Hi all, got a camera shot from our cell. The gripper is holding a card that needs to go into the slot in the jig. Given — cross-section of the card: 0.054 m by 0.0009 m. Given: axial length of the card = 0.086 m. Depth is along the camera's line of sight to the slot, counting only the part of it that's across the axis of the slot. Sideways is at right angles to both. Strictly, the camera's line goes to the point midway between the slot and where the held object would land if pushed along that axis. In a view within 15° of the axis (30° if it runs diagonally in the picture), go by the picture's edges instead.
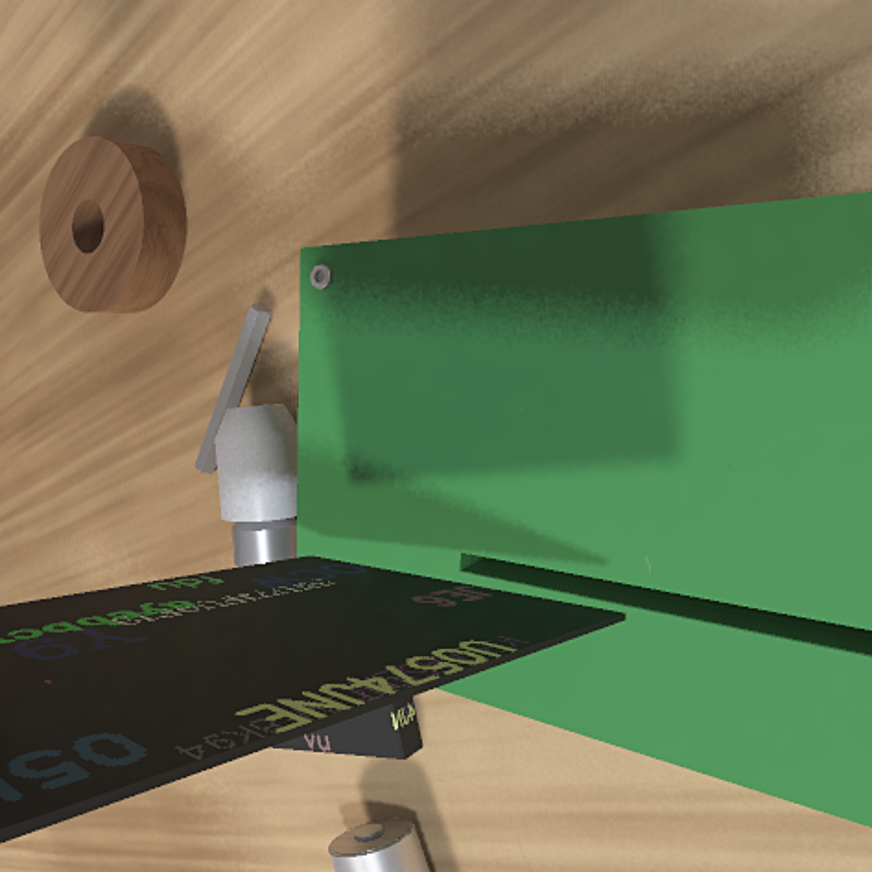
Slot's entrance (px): [639, 597]
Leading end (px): [442, 582]
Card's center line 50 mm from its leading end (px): [173, 642]
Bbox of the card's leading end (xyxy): [317, 556, 615, 617]
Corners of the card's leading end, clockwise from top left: [317, 556], [615, 610], [615, 617], [317, 561]
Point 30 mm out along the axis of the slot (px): [556, 655]
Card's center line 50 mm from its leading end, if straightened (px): [208, 683]
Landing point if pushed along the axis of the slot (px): [490, 561]
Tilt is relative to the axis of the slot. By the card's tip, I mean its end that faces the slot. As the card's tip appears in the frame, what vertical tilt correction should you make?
Tip tilted up
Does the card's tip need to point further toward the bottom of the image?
No
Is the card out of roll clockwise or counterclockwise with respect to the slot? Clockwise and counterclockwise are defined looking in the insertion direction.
Counterclockwise
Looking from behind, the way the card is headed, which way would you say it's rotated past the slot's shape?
Counterclockwise.
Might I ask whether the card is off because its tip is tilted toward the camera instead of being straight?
Yes
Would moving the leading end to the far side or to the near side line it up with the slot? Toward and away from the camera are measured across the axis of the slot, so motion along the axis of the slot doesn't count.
Near side
